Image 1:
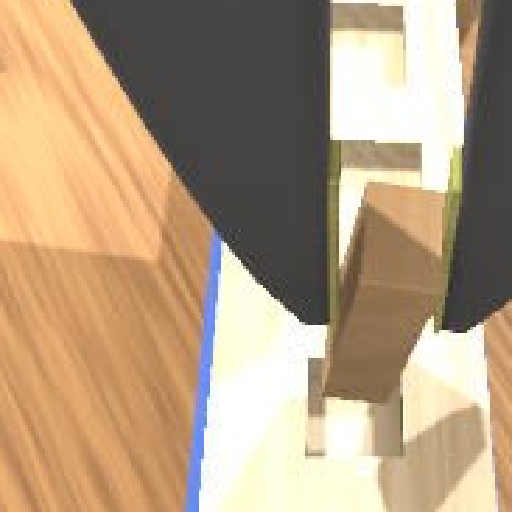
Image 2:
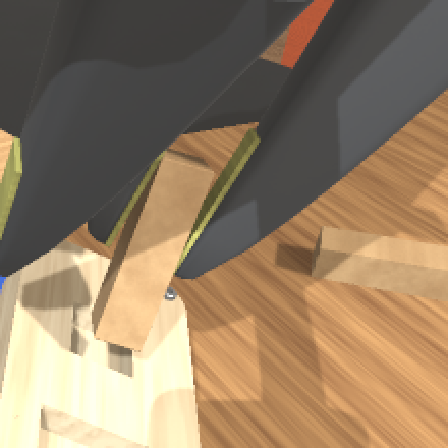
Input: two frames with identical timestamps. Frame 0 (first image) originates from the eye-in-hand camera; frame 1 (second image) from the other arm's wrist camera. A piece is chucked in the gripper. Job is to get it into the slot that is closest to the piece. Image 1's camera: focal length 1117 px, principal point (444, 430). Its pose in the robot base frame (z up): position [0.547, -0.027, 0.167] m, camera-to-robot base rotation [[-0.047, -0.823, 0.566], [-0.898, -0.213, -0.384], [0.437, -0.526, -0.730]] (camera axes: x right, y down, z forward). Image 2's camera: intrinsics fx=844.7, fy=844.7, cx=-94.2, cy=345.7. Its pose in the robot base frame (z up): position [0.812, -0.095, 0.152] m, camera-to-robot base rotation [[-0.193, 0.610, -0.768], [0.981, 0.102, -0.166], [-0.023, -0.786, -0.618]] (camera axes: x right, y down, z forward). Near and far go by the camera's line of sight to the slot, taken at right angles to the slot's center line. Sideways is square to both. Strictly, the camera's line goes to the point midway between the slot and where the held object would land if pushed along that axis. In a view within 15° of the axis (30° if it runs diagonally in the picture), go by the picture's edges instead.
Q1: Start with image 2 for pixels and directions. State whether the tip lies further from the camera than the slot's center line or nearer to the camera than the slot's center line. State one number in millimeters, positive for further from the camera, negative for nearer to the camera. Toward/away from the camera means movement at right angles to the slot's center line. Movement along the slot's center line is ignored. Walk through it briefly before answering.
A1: Image 2: tip at (114, 333), slot at (102, 338)
Image 1: tip at (356, 358), slot at (354, 406)
Let g be the gap along the axis, d the offset away from image 2's camera, and s the offset to the right in image 2
s ≈ 1.5 mm
In image 2 it looks 2.5 mm out along the axis: 0.84 g + 0.54 d = 2.5
In image 1 it looks 7.7 mm out along the axis: 0.59 g - 0.77 d + 0.25 s = 7.7
Solving: g = 6.1 mm, d = -4.8 mm
Answer: -4.8
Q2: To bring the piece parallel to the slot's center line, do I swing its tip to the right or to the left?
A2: left
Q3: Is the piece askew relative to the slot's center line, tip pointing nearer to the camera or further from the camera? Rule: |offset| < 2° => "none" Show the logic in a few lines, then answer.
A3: If it were straight, the piece would be seen about 58° from end-on
It's seen about 71° from end-on
Its back end leans 71 - 58 = 13° further from the camera, so its tip points nearer to the camera
Answer: nearer
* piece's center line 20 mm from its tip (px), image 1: (377, 304)
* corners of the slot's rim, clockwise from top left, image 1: (308, 357), (401, 359), (404, 457), (305, 457)
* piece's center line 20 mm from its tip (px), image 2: (147, 249)
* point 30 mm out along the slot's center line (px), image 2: (171, 237)
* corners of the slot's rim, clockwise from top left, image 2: (74, 301), (132, 325), (133, 378), (70, 352)
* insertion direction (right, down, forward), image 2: [-0.33, 0.70, 0.64]
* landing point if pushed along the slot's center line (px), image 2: (101, 351)
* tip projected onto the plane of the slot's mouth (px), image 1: (355, 381)
